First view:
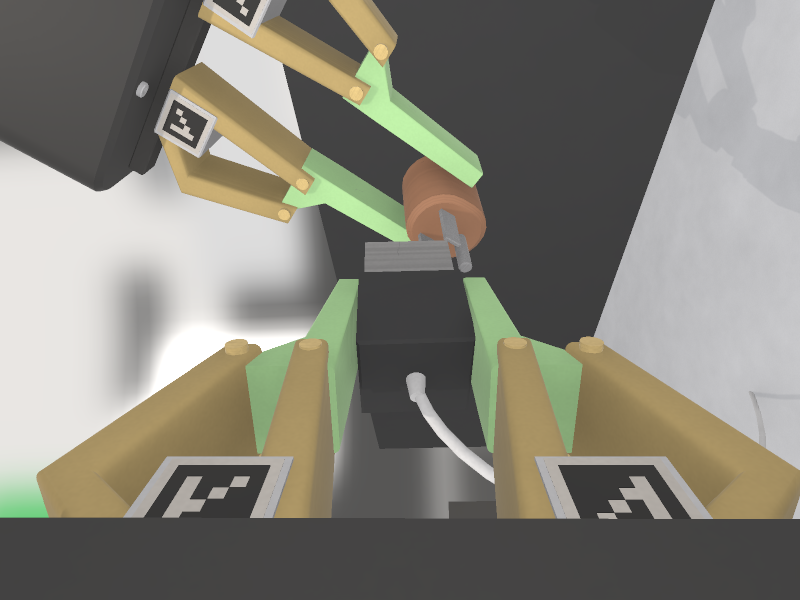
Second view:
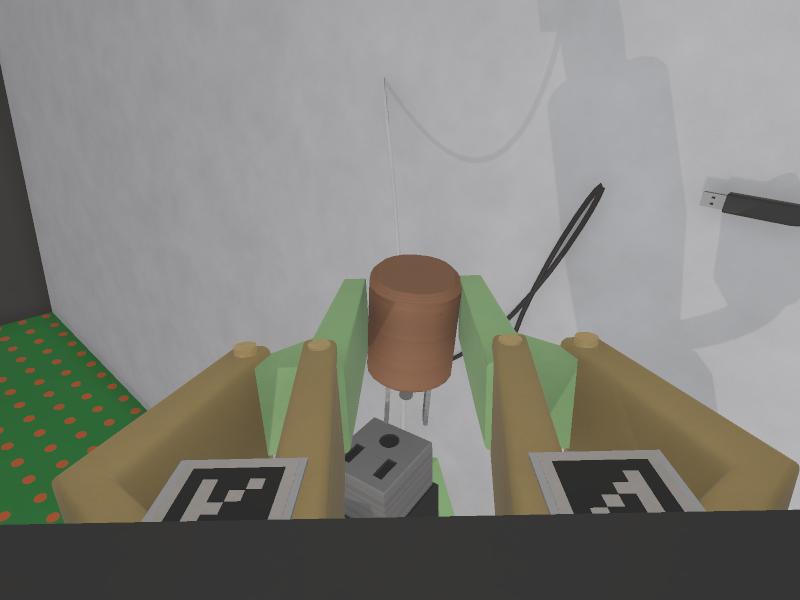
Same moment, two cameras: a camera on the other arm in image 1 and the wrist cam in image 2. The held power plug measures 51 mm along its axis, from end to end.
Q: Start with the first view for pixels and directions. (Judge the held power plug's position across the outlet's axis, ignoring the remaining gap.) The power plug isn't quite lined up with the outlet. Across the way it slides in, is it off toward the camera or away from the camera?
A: away
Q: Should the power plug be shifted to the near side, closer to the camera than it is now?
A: Yes
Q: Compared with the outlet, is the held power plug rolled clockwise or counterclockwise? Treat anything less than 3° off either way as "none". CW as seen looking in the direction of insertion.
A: counterclockwise
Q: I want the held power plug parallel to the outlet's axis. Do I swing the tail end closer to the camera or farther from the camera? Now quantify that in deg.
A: farther, 6°
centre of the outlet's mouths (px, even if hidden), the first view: (406, 271)
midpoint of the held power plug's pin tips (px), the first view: (452, 261)
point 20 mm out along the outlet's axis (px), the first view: (403, 240)
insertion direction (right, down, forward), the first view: [0.04, 0.62, -0.79]
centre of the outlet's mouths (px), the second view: (378, 451)
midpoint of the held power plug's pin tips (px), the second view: (405, 408)
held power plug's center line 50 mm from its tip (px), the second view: (416, 276)
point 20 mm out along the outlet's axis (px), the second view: (375, 399)
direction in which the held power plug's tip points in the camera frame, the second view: [-0.05, 0.87, 0.48]
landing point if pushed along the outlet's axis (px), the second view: (406, 422)
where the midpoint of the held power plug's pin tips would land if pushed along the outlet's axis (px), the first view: (455, 271)
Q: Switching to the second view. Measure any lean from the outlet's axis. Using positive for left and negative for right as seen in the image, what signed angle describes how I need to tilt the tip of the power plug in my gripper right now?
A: -5°
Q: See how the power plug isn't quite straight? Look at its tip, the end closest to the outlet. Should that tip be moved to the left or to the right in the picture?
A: Right
